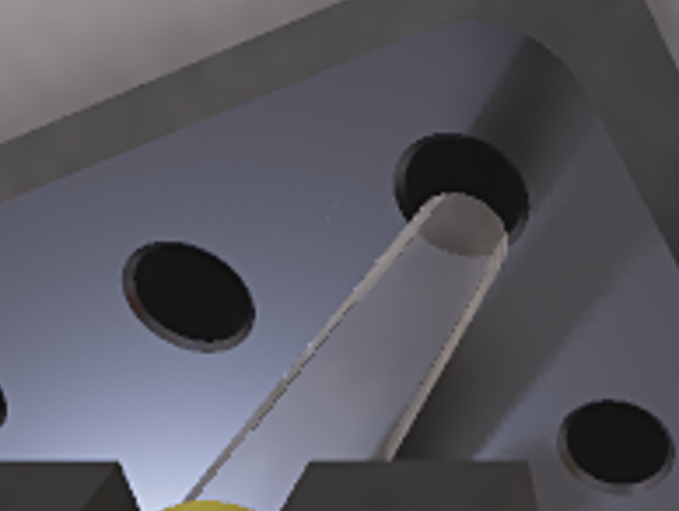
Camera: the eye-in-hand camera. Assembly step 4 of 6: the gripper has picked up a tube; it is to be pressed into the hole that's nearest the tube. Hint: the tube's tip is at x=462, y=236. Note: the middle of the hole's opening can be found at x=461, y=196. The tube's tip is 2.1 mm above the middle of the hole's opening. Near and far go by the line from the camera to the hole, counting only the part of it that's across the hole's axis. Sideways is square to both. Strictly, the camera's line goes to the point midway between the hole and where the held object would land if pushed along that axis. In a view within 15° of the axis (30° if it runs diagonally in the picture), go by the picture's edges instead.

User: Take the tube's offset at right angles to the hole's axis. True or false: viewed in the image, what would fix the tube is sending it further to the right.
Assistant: False

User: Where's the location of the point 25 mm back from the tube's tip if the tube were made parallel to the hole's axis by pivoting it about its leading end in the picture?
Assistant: x=395, y=356

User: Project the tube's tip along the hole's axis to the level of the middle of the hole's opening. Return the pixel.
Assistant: x=467, y=227

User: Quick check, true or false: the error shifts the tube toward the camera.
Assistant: False

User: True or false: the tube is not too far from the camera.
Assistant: False

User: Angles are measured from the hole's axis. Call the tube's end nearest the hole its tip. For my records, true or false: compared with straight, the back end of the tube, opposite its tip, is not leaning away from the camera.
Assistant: True

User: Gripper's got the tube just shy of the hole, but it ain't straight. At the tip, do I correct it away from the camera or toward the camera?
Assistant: Toward

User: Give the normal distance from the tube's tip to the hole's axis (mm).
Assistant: 4
